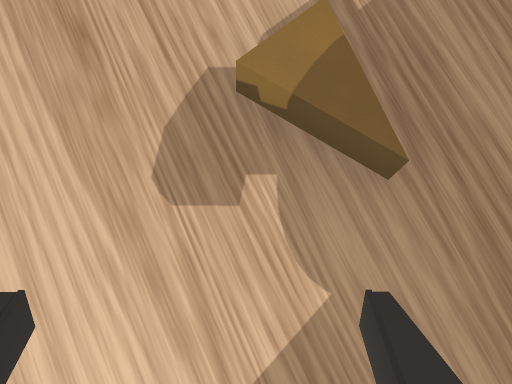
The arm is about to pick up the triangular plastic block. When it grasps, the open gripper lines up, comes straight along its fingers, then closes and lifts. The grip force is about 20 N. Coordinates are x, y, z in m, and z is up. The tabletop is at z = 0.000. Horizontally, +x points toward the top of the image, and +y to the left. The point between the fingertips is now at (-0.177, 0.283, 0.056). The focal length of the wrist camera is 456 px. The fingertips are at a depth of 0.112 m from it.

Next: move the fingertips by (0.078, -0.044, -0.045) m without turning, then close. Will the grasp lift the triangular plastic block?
Yes

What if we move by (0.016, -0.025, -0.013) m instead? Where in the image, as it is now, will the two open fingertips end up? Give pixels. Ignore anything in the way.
(148, 251) and (431, 252)

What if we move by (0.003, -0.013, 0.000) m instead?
(86, 295) and (412, 295)

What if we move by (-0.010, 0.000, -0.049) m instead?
(90, 339) and (326, 338)

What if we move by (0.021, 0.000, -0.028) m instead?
(79, 242) and (334, 242)

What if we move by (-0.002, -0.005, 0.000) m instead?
(50, 314) and (381, 313)
